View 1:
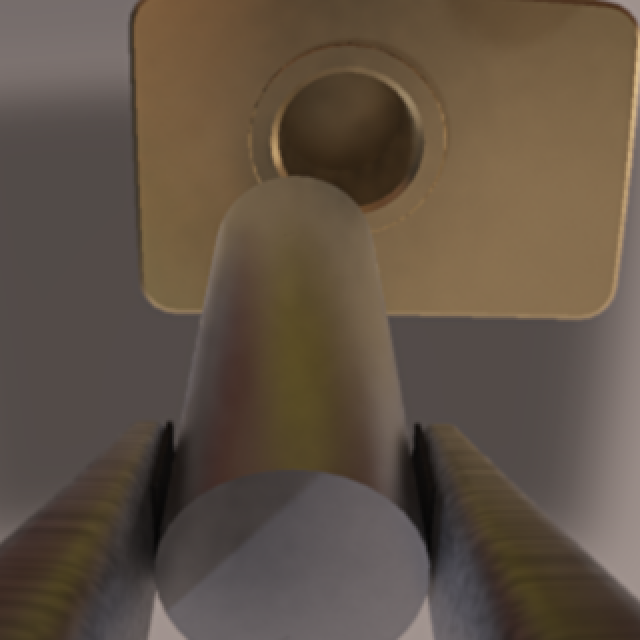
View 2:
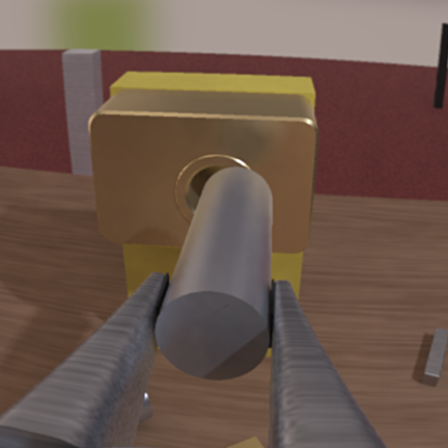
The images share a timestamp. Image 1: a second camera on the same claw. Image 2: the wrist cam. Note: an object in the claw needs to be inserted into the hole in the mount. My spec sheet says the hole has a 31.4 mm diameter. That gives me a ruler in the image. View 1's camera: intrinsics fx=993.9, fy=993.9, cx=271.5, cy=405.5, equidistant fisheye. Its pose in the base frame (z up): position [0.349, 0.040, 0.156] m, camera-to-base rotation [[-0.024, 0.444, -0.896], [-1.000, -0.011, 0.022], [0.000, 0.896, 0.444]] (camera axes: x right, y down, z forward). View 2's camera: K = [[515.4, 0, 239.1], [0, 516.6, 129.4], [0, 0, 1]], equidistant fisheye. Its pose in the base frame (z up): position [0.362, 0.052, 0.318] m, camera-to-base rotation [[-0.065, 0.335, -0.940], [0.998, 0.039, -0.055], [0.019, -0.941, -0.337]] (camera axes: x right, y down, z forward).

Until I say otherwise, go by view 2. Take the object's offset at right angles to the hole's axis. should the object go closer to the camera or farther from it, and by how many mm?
farther from the camera, 16.9 mm
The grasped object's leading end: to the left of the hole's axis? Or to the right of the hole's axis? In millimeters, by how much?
9.1 mm right
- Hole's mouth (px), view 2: (218, 195)
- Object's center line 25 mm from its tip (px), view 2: (232, 225)
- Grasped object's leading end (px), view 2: (236, 200)
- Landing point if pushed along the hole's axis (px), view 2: (241, 169)
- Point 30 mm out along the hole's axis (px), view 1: (355, 171)
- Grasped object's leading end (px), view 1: (294, 250)
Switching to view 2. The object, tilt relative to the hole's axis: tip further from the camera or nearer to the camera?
Further
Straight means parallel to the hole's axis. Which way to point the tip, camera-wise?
Toward the camera.
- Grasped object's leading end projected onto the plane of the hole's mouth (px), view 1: (295, 207)
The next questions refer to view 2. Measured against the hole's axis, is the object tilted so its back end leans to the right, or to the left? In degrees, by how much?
0.8° left
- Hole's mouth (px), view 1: (348, 142)
